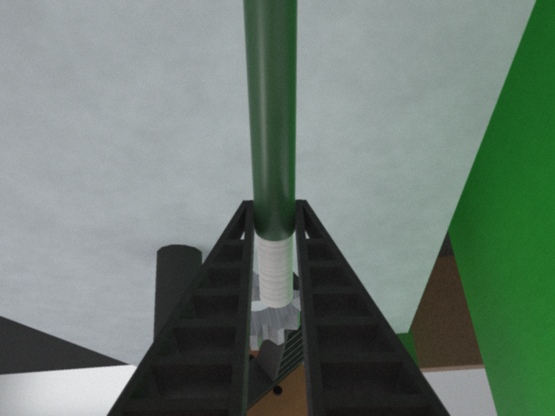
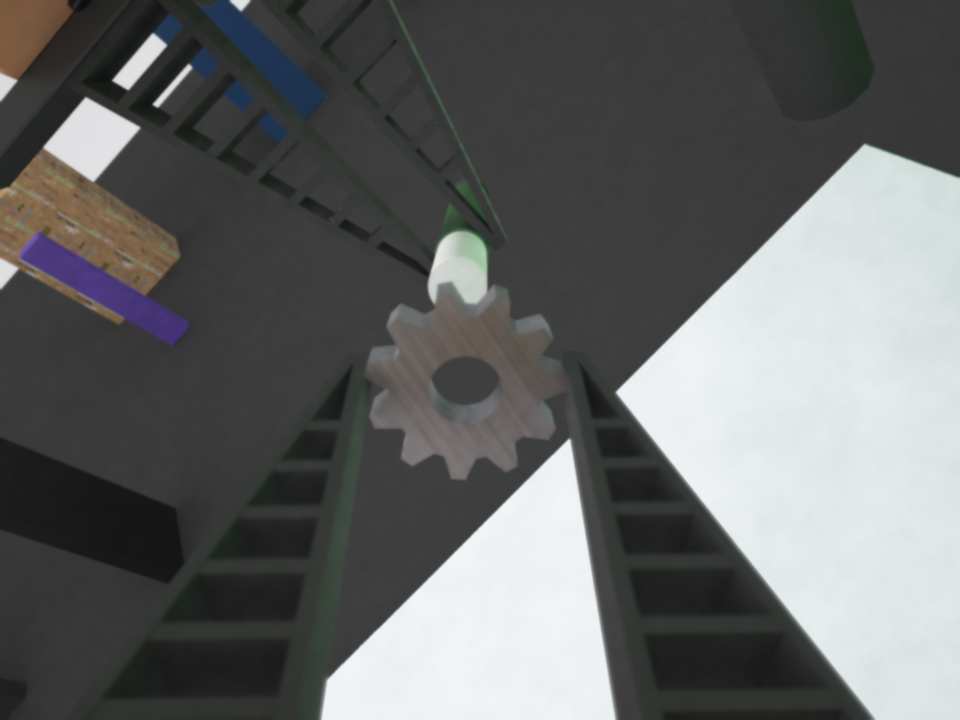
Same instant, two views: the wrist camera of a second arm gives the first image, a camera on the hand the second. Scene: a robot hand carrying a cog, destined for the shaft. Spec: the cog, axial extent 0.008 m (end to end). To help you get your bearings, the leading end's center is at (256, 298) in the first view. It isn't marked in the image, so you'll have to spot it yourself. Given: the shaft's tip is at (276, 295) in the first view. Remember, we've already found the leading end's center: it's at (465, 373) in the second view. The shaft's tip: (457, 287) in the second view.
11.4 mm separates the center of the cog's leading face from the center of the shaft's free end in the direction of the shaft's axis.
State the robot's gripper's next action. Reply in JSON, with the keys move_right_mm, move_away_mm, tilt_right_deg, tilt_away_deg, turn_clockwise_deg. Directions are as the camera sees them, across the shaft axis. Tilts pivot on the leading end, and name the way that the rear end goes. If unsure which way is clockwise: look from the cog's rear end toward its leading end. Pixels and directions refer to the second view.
{"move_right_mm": -2.9, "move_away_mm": -12.3, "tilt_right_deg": -2, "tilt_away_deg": 0, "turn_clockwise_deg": 0}
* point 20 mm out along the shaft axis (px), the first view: (277, 336)
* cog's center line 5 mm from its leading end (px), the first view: (257, 307)
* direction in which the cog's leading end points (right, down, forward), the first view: [-0.03, -0.82, -0.57]
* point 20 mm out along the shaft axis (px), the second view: (453, 319)
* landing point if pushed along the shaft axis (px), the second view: (467, 351)
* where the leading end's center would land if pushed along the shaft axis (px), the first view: (255, 274)
